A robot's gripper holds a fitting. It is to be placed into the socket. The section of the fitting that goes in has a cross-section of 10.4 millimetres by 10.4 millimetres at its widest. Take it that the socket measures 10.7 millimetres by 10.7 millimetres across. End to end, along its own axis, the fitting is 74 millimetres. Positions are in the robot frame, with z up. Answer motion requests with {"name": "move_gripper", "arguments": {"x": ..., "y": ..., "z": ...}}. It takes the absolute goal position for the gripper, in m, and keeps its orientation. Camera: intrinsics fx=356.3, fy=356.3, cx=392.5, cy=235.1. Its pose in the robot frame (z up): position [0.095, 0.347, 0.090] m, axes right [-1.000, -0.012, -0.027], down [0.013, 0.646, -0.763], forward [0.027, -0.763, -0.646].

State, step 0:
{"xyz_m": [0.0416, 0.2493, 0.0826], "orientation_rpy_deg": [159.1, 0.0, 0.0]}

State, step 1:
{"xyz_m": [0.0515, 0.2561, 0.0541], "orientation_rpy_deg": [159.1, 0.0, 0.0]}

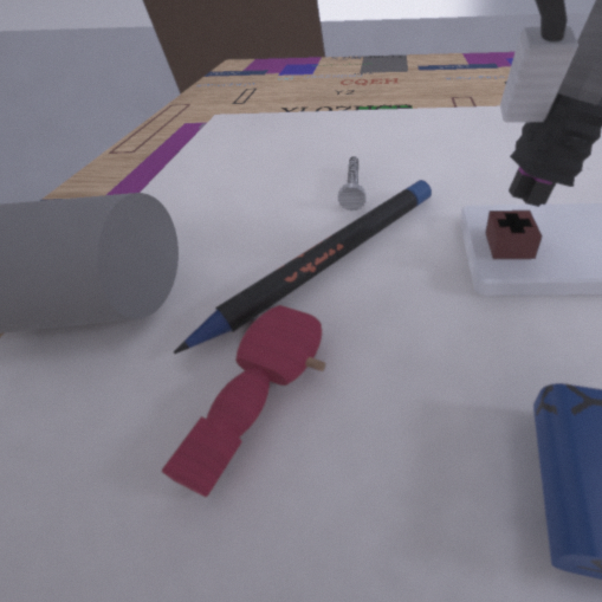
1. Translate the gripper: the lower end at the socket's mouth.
{"name": "move_gripper", "arguments": {"x": 0.0513, "y": 0.2515, "z": 0.0414}}
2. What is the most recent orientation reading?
[159.1, 0.0, 0.0]
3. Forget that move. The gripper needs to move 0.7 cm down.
{"name": "move_gripper", "arguments": {"x": 0.0515, "y": 0.2561, "z": 0.0471}}
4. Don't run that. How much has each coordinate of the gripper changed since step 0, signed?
[0.0099, 0.0068, -0.0285]
